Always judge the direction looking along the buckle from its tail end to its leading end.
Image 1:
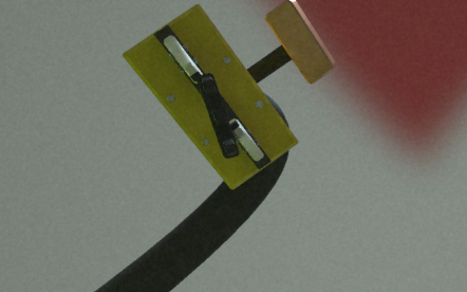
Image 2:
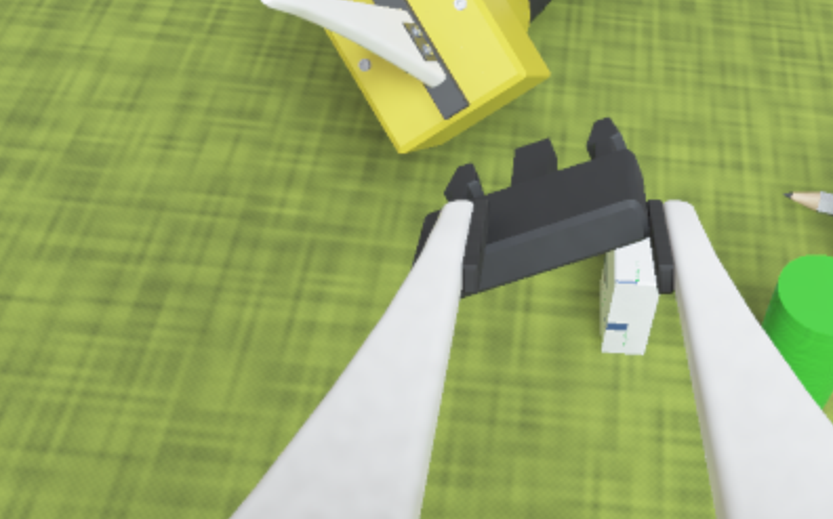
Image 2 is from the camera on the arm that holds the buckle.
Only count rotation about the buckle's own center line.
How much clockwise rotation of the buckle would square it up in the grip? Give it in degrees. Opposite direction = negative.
+20
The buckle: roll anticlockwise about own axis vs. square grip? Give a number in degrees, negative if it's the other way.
+20
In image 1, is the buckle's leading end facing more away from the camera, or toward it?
toward
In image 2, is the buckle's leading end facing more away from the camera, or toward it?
away
